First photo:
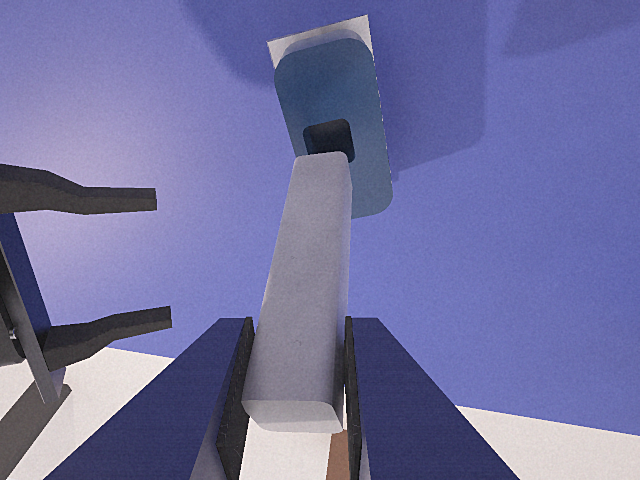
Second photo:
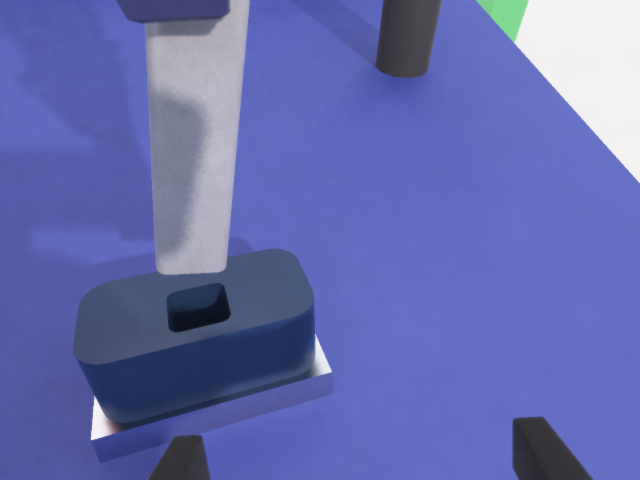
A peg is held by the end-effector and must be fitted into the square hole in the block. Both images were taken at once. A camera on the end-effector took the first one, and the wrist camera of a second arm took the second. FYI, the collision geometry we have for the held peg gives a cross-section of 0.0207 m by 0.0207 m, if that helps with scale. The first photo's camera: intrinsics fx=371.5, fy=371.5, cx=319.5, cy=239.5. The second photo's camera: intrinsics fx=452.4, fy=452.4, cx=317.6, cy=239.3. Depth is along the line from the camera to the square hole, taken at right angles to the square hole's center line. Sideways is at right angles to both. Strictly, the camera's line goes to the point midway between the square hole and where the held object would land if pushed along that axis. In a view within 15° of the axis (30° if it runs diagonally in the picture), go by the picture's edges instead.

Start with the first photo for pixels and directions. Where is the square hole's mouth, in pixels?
(329, 145)
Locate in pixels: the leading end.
(323, 175)
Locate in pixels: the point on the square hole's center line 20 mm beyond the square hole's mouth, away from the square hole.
(330, 163)
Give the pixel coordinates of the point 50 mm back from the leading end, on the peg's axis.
(311, 275)
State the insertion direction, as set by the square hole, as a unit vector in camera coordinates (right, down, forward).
[0.00, -0.58, 0.82]
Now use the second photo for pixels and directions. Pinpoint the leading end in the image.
(190, 250)
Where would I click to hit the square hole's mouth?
(197, 306)
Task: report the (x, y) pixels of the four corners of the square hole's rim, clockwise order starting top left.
(165, 293), (223, 281), (232, 319), (169, 334)
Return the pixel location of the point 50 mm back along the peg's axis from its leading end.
(193, 99)
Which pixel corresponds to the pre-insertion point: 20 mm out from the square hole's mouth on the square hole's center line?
(187, 261)
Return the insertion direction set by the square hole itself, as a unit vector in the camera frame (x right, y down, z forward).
[0.01, 0.81, 0.58]
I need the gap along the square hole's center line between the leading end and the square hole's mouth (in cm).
2.64 cm
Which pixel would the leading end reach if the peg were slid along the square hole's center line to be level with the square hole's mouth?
(204, 310)
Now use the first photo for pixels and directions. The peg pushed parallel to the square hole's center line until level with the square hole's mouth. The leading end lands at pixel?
(323, 150)
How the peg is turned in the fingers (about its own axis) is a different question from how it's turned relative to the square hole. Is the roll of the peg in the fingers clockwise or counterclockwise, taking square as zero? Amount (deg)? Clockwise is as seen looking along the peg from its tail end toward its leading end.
counterclockwise, 10°
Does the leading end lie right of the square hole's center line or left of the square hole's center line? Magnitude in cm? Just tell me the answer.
left, 0.27 cm
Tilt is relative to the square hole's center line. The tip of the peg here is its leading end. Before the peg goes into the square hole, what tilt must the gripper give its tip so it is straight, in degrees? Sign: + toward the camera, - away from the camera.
-11°
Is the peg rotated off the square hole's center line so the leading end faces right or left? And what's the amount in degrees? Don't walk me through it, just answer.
right, 5°
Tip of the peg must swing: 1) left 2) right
1
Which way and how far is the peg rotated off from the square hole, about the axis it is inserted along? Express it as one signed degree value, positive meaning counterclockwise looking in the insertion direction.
-3°
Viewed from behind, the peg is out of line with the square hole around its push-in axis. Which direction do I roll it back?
Counterclockwise
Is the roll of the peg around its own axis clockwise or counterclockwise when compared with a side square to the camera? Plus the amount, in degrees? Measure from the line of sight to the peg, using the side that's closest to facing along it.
counterclockwise, 17°
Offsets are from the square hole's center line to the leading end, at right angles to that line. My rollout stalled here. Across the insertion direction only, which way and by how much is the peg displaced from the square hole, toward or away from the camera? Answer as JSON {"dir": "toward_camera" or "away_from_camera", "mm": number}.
{"dir": "away_from_camera", "mm": 2.4}
